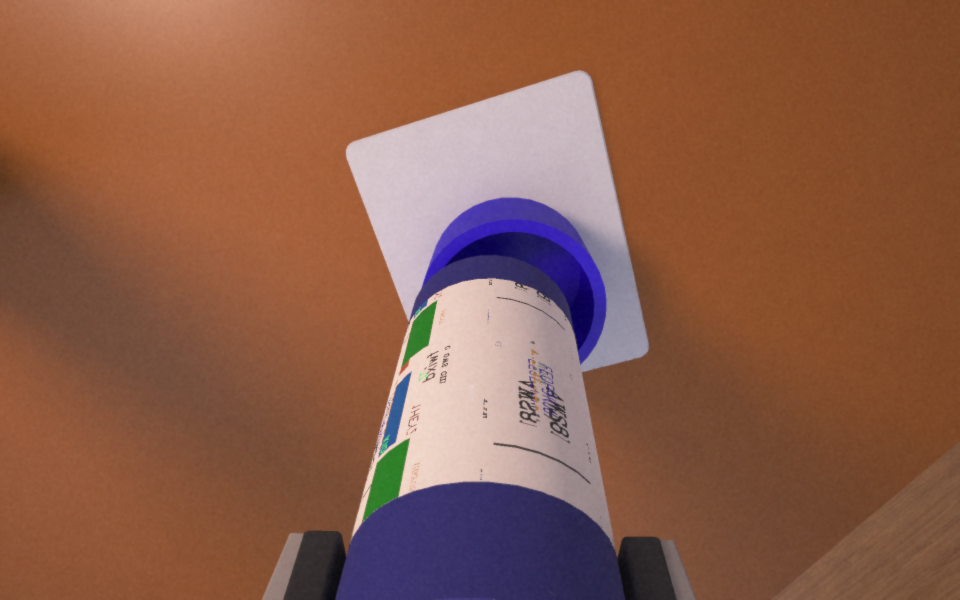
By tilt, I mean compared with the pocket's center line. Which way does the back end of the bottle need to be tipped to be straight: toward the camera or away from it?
The back end needs to be tipped toward the camera.
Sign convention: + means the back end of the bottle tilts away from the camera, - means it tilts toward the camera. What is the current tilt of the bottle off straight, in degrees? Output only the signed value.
+9
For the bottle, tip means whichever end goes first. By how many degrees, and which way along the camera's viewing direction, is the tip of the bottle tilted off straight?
9° toward the camera
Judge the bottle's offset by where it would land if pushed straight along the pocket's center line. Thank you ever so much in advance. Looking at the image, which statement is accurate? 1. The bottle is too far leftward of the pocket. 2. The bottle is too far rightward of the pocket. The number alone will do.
1
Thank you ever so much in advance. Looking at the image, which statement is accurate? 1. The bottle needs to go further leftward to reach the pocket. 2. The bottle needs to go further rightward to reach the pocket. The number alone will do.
2
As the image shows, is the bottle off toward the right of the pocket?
No
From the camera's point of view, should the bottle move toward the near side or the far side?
Toward the near side.
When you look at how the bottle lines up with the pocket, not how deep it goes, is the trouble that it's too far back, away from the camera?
Yes
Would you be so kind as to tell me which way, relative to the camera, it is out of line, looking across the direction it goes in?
Away from the camera
